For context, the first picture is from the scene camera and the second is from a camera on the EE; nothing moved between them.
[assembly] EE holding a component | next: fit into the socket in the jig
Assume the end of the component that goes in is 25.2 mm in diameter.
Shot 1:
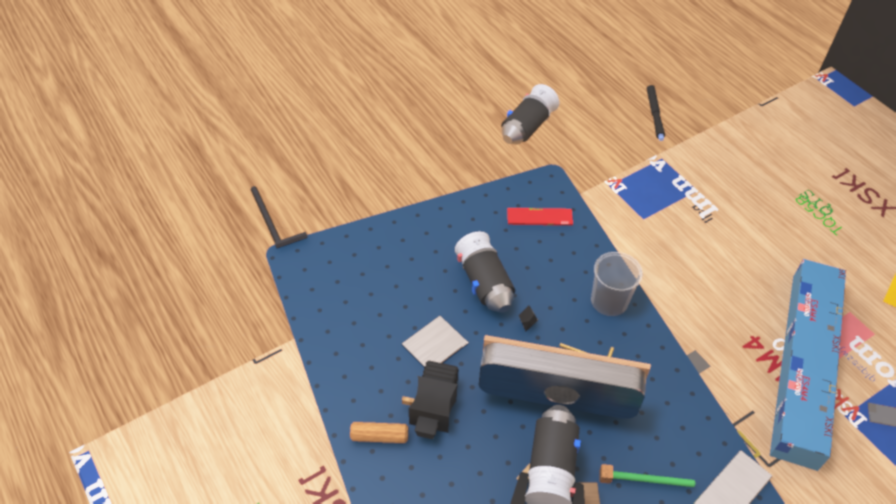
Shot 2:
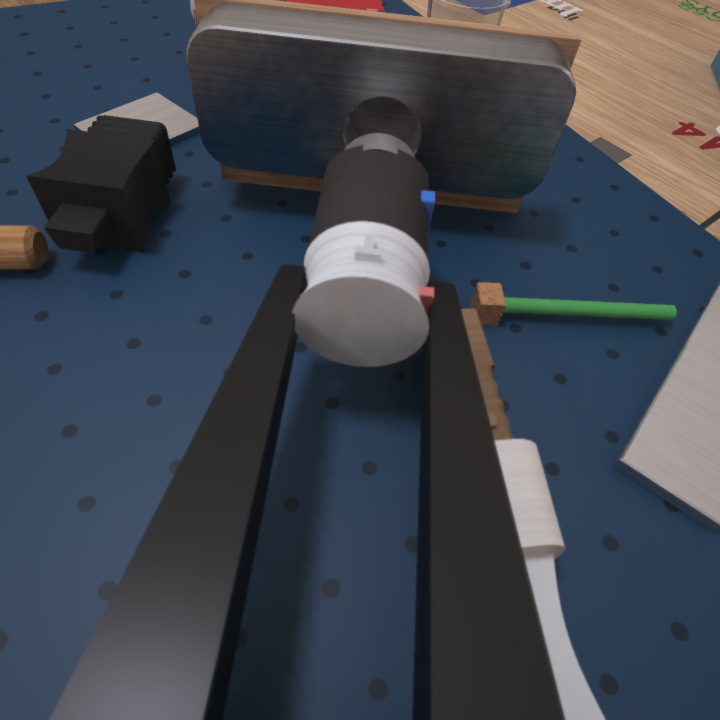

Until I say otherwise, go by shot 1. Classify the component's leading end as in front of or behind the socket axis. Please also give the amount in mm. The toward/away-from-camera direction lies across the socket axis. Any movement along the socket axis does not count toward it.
0 mm
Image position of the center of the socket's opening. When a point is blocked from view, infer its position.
(561, 394)
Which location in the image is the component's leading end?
(560, 408)
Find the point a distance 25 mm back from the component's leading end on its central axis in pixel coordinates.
(556, 438)
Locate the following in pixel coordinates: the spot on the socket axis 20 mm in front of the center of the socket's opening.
(558, 418)
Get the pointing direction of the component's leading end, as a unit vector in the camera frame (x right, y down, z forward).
[0.20, -0.77, 0.60]
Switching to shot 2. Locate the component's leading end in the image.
(379, 154)
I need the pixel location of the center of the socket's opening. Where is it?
(382, 135)
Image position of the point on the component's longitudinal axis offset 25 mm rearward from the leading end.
(374, 201)
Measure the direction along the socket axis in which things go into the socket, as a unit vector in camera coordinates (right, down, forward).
[0.09, -0.79, 0.61]
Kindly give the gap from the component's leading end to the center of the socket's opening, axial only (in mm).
12
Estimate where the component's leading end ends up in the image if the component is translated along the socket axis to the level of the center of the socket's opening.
(382, 135)
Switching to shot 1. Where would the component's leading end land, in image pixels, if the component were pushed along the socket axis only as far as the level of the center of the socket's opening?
(561, 394)
